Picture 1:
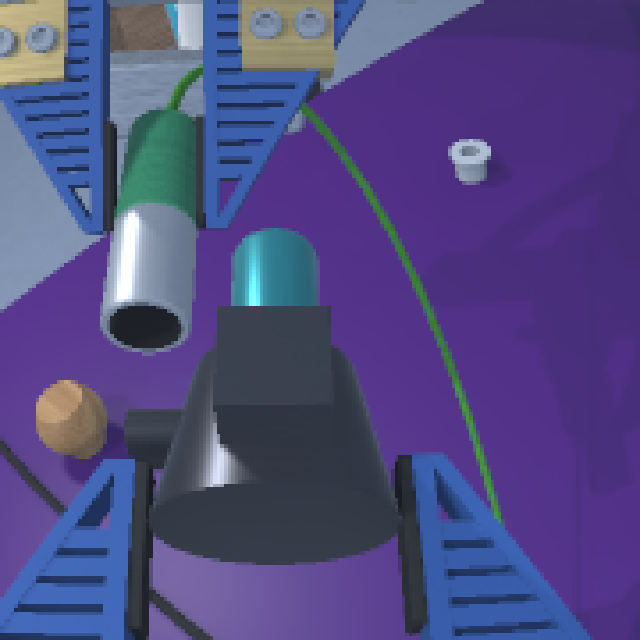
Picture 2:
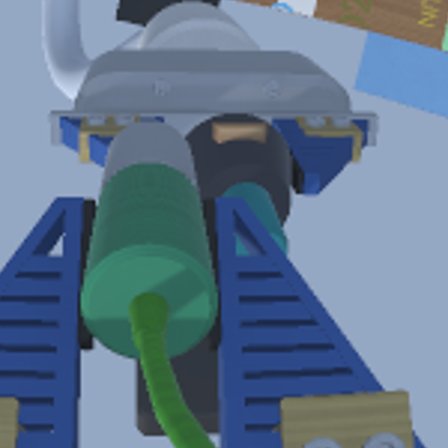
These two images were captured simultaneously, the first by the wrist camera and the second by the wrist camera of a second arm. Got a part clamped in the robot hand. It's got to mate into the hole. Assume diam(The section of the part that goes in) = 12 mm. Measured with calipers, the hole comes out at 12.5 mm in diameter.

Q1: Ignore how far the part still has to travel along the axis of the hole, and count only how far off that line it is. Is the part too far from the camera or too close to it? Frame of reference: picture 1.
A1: Too close to the camera, by 22.0 mm.

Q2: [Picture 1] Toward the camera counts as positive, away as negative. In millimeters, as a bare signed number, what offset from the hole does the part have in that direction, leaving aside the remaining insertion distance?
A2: 22.0

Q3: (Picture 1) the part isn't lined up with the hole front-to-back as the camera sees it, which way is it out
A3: forward, toward the camera

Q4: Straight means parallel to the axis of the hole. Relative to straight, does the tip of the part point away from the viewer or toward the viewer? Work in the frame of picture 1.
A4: toward

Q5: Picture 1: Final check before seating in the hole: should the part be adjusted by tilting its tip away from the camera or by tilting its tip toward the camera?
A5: It should be adjusted by tilting its tip 4° away from the camera.

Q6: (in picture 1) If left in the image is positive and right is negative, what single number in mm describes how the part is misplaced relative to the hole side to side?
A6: -19.4 mm

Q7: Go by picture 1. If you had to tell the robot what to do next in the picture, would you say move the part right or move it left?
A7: I'd say move it left.
